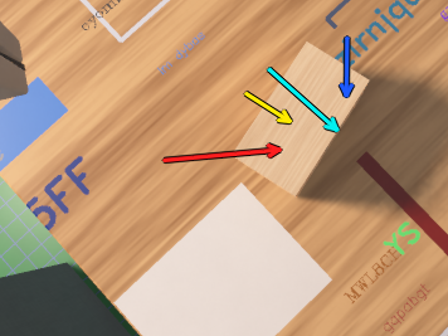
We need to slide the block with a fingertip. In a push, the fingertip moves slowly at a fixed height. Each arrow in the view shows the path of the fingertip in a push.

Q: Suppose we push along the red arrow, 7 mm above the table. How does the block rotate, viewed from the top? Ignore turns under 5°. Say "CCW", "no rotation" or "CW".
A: CCW
